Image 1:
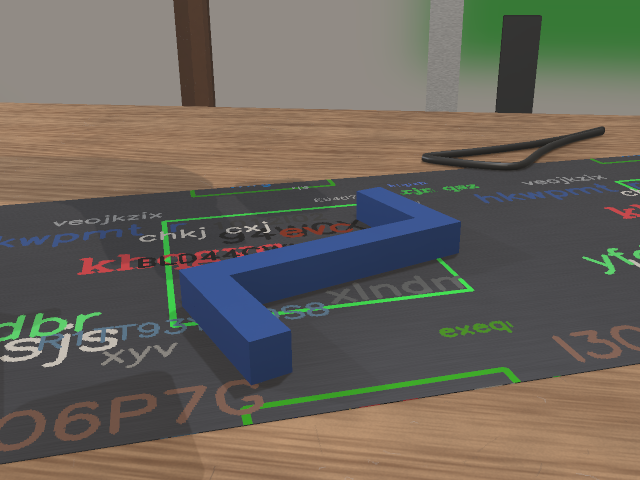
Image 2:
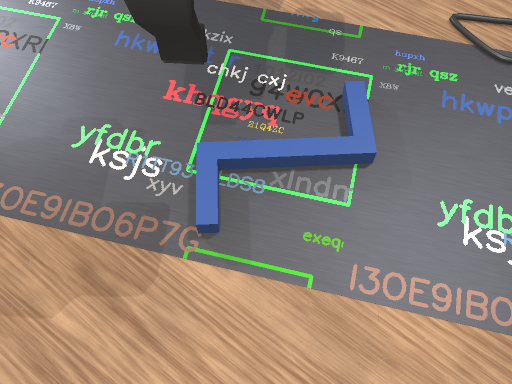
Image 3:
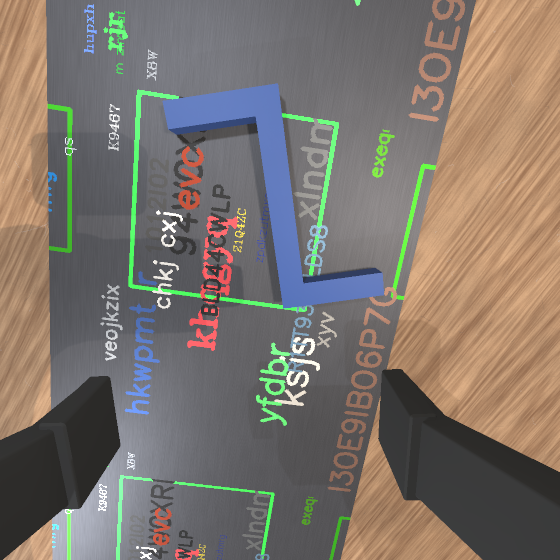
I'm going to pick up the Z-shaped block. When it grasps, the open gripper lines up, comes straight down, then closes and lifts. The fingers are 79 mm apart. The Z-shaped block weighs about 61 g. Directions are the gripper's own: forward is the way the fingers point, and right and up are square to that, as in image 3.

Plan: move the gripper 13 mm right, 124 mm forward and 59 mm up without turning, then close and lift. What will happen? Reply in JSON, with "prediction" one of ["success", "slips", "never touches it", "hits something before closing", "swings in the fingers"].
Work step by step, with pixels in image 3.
Open fingertips: (217, 204) and (344, 201)
Their height above the table: 25 mm
Way in: clear.
Between the pads: nothing. They close 8 mm short of it.
Answer: {"prediction": "never touches it"}

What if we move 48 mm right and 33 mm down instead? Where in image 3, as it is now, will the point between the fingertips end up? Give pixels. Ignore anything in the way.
(401, 496)

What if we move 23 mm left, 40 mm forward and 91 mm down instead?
(214, 526)

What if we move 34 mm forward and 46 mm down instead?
(259, 453)

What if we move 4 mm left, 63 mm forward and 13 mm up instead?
(250, 303)
